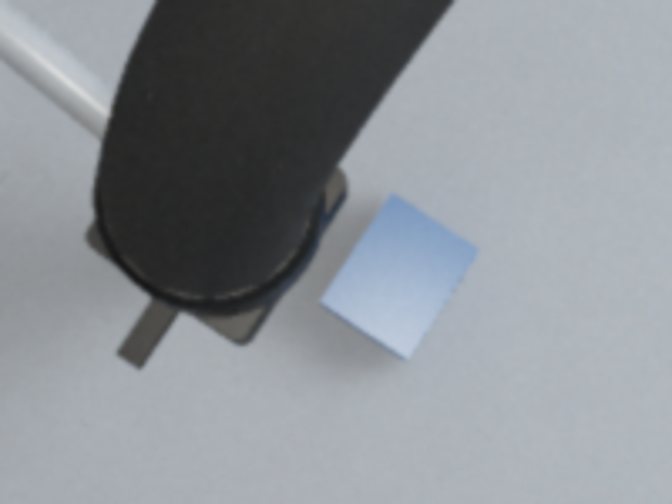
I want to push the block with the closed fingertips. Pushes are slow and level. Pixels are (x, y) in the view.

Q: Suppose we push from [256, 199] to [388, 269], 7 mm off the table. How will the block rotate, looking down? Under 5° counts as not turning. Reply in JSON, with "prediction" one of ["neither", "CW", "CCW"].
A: {"prediction": "neither"}
